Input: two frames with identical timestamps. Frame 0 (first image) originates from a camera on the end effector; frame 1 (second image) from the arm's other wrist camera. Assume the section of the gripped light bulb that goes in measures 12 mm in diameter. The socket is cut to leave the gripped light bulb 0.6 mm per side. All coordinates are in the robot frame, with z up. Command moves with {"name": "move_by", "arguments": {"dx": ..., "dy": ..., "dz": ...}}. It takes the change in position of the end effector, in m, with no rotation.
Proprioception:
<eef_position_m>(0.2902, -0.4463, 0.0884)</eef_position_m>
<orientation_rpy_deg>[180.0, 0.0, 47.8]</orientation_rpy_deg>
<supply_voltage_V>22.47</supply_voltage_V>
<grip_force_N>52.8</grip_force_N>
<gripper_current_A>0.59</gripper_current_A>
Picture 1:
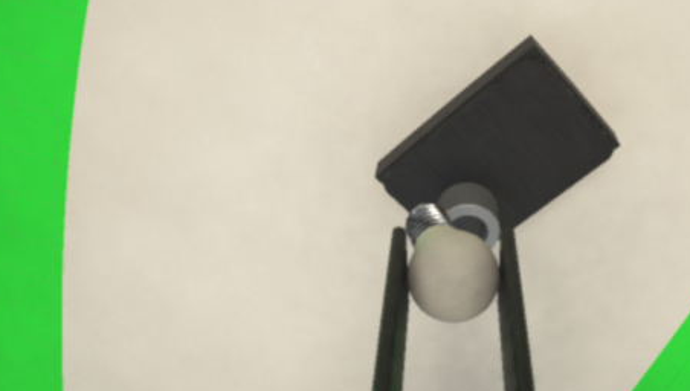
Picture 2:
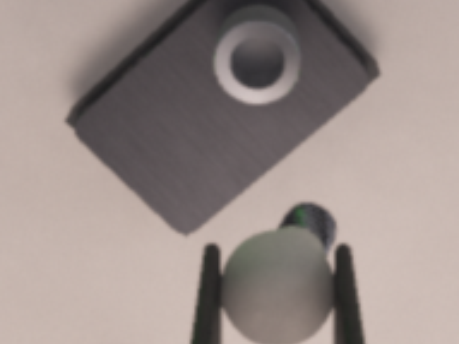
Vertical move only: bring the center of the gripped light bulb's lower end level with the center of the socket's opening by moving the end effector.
{"name": "move_by", "arguments": {"dx": 0.0000, "dy": 0.0000, "dz": -0.0338}}

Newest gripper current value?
0.59 A
